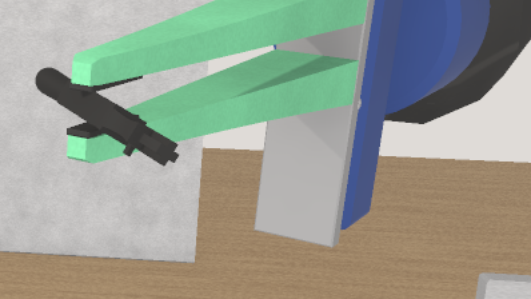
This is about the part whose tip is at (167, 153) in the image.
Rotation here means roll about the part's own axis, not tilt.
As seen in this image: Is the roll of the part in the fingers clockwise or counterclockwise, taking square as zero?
clockwise
